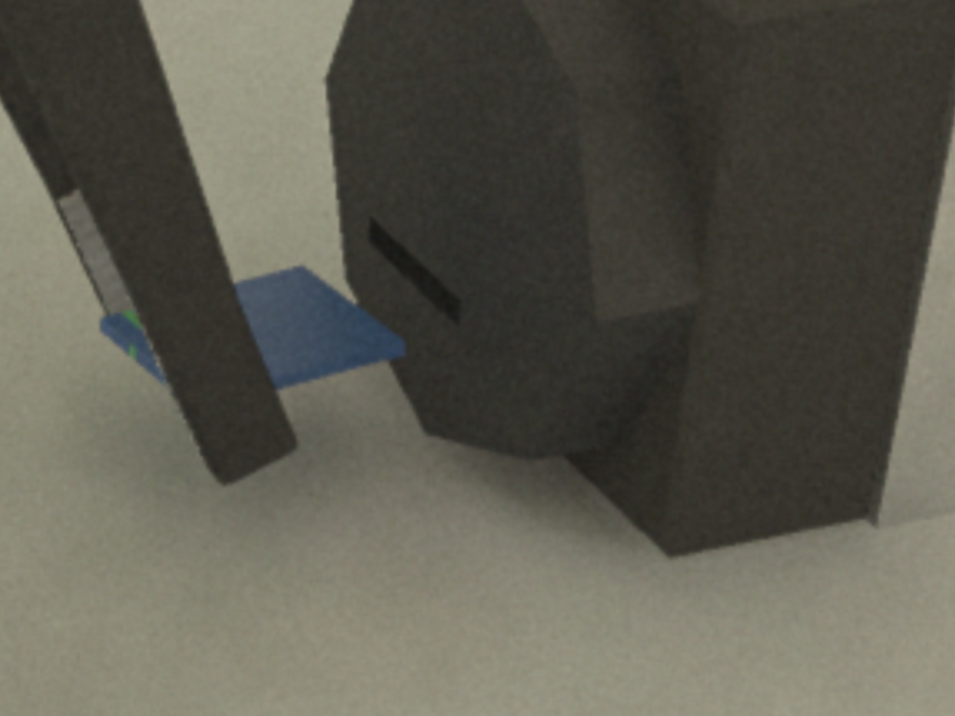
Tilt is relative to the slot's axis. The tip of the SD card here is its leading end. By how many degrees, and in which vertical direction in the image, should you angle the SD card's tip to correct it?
4° down
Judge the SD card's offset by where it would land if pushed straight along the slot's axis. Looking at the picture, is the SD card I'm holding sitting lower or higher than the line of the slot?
lower
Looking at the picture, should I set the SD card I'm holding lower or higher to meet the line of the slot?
higher
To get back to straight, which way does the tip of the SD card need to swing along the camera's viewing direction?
Toward the camera
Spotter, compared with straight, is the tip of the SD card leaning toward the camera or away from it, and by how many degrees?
Away from the camera, 6°
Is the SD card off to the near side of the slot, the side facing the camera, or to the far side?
far
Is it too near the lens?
No
